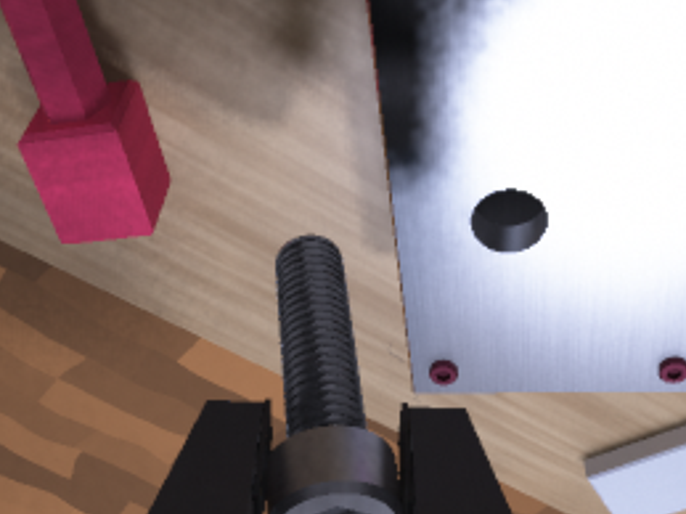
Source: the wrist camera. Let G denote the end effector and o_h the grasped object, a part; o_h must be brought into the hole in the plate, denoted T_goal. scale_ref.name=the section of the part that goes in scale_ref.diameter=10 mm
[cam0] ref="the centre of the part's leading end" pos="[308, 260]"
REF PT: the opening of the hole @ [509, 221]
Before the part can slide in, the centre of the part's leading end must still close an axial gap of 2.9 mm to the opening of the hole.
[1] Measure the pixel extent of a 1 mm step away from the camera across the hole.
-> 6.2
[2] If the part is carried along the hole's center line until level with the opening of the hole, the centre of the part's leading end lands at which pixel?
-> [311, 248]
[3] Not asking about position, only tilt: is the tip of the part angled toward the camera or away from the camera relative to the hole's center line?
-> Toward
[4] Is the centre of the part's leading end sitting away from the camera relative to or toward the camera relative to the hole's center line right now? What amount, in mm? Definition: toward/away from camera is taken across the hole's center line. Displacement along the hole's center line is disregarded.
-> Away, 8.9 mm
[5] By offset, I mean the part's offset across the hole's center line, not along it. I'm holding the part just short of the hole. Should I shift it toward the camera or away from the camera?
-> I should shift it toward the camera.
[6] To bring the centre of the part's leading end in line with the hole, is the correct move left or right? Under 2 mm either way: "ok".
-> Right
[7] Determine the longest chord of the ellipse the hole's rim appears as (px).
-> 78 px
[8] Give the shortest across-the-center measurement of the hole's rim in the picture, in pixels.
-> 64 px
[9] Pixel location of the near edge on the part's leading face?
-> [310, 233]
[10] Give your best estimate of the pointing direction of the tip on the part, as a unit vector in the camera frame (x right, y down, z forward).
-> [-0.08, -0.74, 0.66]
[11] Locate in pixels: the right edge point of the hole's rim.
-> [547, 226]
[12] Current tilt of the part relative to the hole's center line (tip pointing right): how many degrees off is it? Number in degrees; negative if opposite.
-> -13
